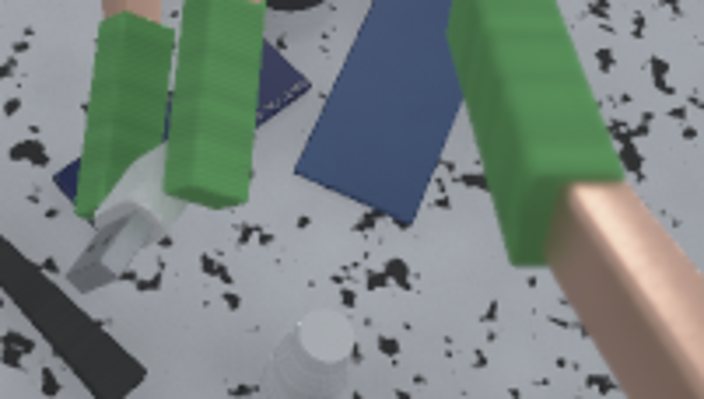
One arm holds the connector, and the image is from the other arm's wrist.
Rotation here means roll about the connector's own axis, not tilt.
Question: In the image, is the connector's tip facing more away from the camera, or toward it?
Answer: Toward
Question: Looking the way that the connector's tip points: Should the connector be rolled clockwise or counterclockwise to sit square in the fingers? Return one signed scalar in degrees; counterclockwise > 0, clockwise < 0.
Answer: 7.4
